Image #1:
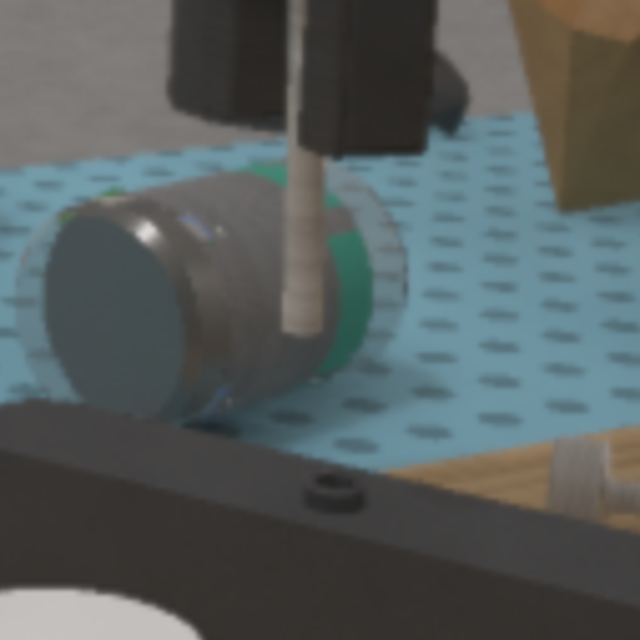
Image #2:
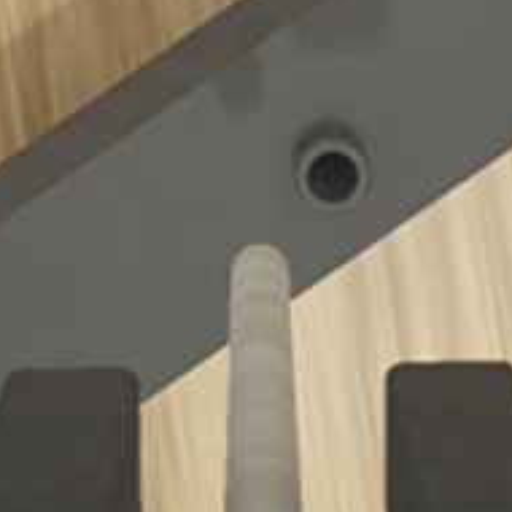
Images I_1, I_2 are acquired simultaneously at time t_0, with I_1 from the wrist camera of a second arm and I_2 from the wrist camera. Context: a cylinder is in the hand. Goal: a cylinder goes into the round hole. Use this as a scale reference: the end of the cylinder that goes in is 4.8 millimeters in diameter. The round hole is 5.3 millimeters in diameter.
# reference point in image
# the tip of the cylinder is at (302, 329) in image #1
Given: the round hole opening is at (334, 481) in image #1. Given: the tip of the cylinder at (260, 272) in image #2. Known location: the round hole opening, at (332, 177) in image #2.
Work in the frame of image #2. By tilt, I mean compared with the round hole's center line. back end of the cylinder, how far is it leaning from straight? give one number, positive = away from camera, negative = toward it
+2°

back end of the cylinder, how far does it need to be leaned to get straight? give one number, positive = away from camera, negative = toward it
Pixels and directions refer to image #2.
-2°

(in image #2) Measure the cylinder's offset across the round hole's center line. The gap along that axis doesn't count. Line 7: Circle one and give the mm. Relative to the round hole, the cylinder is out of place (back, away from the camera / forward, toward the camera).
Back, away from the camera, 1 mm

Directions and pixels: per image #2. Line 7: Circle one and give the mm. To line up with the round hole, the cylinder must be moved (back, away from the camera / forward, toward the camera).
Forward, toward the camera, 1 mm
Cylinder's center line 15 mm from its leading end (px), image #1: (305, 211)
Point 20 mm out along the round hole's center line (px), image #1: (344, 323)
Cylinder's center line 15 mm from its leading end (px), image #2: (261, 375)
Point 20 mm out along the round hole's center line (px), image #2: (348, 268)
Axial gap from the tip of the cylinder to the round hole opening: 17 mm
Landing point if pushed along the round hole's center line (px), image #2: (259, 192)
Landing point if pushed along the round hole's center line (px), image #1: (293, 463)

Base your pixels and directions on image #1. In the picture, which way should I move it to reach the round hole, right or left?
right
